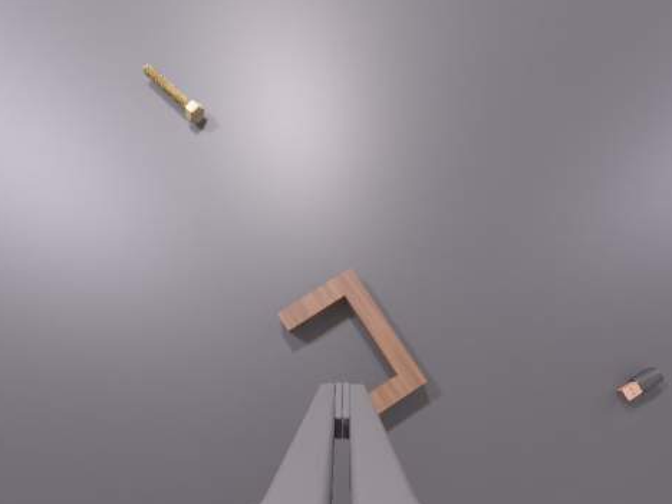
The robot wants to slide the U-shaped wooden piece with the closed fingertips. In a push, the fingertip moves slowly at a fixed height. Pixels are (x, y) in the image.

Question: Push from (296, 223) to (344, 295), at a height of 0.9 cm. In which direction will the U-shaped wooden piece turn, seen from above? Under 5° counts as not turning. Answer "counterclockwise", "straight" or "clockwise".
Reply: straight
